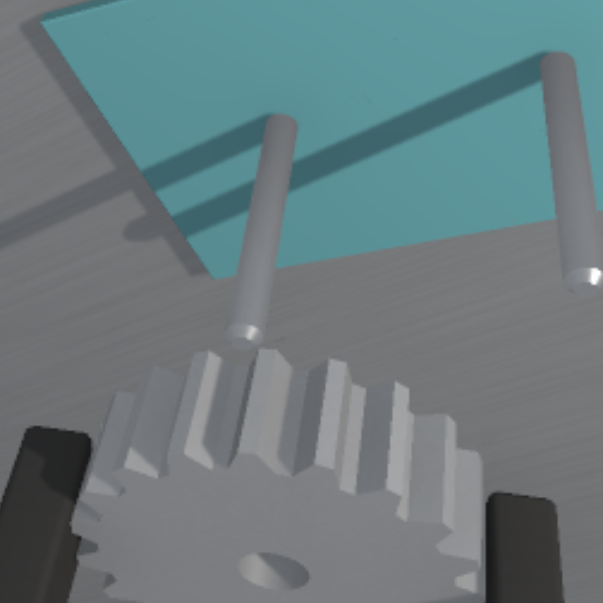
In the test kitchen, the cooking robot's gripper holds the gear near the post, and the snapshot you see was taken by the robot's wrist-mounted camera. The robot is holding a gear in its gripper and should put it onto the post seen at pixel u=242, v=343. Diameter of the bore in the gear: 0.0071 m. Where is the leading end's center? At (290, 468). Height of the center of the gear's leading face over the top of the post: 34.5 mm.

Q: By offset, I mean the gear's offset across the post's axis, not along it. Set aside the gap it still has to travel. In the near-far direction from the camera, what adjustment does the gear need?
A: Move it farther from the camera.
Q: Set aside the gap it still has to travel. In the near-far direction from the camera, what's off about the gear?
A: It's too near the camera.
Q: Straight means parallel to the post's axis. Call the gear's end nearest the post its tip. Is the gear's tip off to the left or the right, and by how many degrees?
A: The right, 2.0°
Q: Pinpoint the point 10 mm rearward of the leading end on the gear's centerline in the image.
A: (274, 567)
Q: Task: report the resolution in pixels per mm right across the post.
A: 6.7
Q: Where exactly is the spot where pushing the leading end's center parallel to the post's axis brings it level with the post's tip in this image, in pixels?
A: (322, 214)
